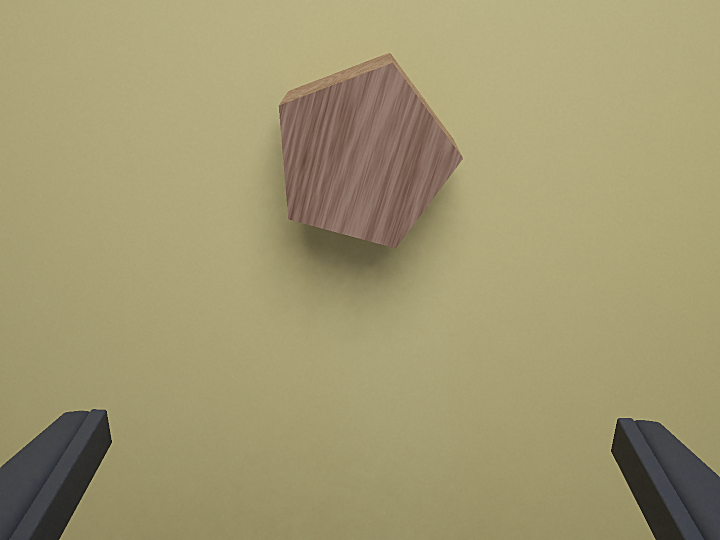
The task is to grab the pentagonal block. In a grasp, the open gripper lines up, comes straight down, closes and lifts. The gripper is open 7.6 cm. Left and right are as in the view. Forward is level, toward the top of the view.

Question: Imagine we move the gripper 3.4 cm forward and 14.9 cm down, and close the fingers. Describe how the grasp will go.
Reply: It slips out as the fingers close.

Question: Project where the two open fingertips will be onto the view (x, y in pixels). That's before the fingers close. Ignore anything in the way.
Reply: (251, 64) and (480, 67)

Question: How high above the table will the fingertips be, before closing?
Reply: 0.6 cm
